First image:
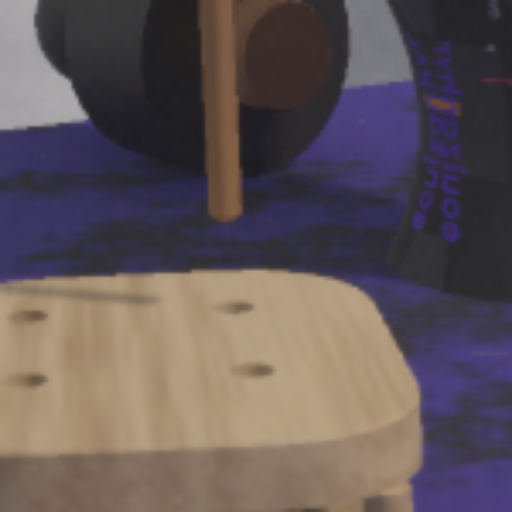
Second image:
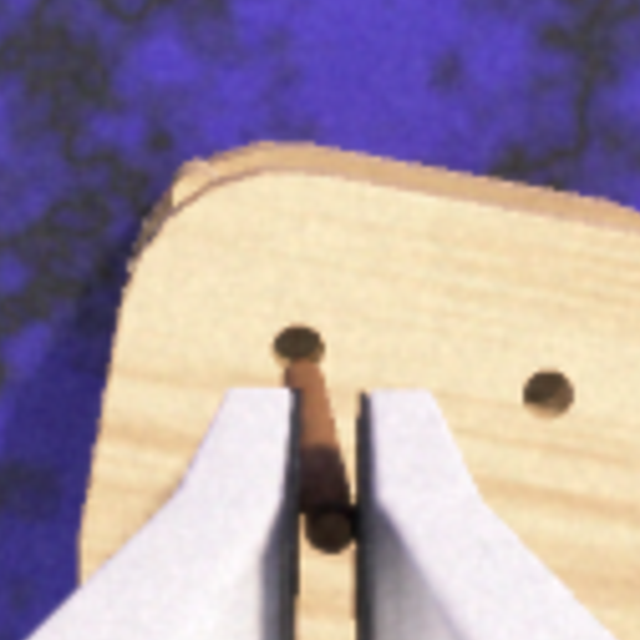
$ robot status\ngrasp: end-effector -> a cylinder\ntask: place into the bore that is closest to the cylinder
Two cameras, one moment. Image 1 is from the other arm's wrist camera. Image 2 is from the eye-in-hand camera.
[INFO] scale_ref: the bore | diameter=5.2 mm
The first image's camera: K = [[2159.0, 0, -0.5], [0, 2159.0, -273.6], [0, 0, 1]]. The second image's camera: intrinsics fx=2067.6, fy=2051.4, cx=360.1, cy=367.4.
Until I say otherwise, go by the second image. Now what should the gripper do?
It's lined up and straight, so guide it straight in.
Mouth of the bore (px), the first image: (232, 307)
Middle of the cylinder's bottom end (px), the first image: (225, 218)
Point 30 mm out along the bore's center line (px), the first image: (220, 65)
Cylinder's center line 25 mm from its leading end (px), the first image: (216, 16)
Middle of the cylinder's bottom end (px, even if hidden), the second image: (302, 379)
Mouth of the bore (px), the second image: (298, 350)
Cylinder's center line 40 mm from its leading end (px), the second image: (326, 505)
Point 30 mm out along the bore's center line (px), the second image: (313, 429)
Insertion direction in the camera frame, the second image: [-0.07, -0.23, 0.97]
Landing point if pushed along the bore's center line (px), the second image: (297, 353)
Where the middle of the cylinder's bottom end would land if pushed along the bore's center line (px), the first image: (230, 307)
